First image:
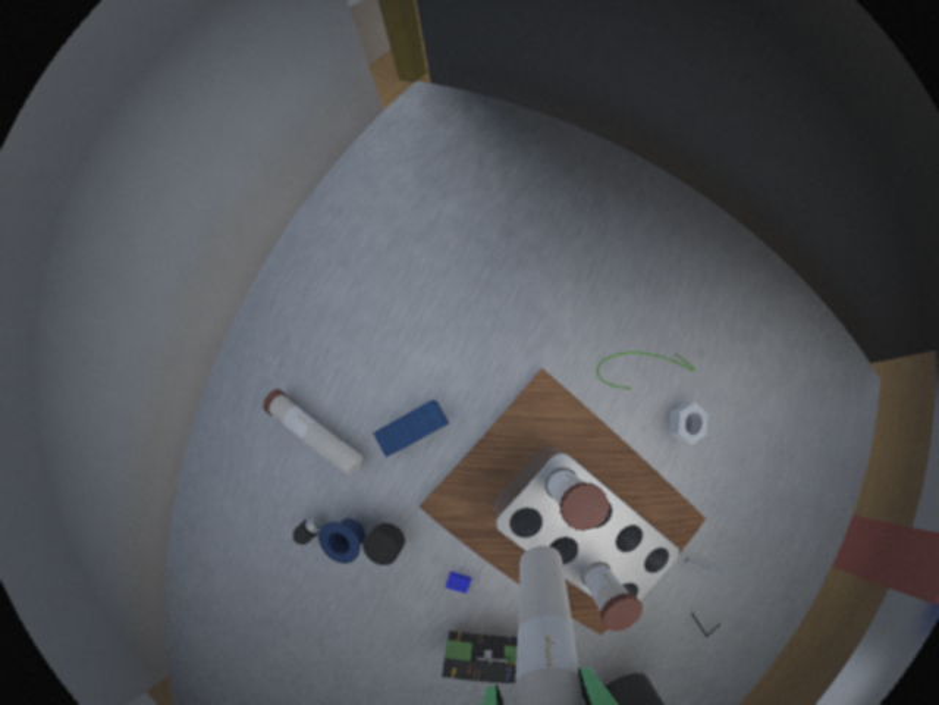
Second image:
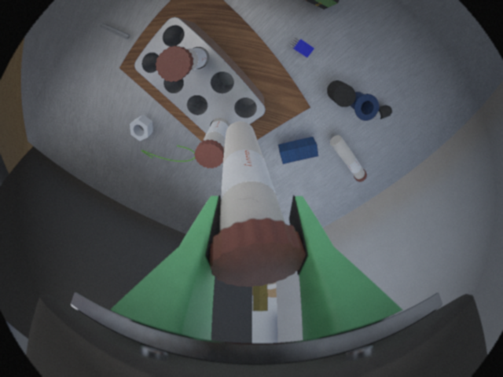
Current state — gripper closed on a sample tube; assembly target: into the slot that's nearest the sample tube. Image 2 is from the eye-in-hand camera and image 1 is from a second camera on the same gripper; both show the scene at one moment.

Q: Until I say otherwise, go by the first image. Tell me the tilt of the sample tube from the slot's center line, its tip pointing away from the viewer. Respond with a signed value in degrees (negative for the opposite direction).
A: -7.0
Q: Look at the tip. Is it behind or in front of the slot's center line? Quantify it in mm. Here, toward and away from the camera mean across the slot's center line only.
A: 0.1 mm in front
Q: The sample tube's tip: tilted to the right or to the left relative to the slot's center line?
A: Right
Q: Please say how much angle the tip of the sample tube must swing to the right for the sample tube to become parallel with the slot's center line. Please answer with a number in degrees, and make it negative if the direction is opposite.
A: -8.3
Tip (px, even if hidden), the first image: [540, 560]
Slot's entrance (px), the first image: [526, 522]
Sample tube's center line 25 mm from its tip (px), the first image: [542, 586]
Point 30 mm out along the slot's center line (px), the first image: [531, 536]
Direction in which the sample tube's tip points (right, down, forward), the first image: [0.12, -0.03, 0.99]
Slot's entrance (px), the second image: [245, 108]
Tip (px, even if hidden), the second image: [239, 134]
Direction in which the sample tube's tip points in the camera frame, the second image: [-0.13, -0.63, 0.77]
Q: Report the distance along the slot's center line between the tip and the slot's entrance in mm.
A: Unclear from this far: roughly 63 to 91 mm. A closer look would settle it.
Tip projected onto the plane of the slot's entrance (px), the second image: [244, 108]
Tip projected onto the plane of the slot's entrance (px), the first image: [527, 522]
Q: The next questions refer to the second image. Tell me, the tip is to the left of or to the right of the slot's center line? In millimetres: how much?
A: 0.8 mm left
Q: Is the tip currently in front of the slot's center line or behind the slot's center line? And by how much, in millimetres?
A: 0.4 mm behind
